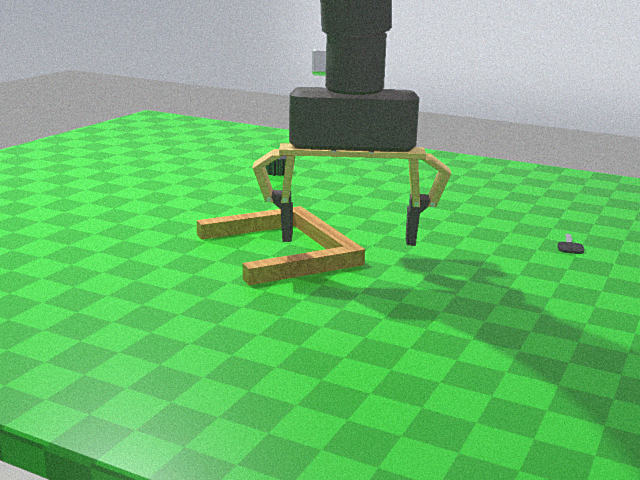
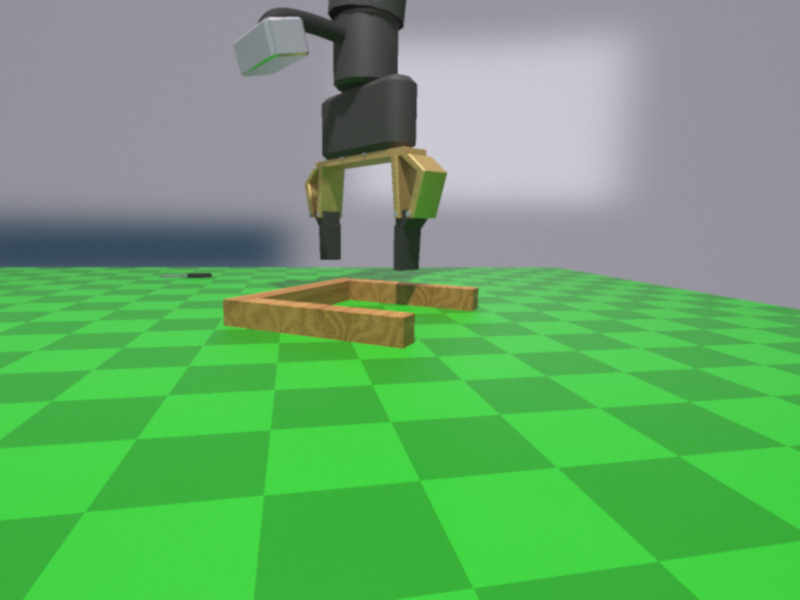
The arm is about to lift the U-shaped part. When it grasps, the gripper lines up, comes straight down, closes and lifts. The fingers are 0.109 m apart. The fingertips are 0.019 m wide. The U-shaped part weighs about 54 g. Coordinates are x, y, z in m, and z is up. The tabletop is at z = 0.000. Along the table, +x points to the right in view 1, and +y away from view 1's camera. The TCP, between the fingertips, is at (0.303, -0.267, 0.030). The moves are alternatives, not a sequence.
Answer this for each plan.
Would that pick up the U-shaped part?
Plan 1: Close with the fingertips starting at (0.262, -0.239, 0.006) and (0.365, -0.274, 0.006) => Yes
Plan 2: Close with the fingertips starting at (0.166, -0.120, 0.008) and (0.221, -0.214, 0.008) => Yes
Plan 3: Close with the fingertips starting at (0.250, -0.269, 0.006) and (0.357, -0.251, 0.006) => No
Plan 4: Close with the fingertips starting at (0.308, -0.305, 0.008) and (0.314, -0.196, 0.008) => No
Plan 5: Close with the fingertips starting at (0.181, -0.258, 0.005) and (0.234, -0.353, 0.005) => Yes
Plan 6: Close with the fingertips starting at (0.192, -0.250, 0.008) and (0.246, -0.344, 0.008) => Yes
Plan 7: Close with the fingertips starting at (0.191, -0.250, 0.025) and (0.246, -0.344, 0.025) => No
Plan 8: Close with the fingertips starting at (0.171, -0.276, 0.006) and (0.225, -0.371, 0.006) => No
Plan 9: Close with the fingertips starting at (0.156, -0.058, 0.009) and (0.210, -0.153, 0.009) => No
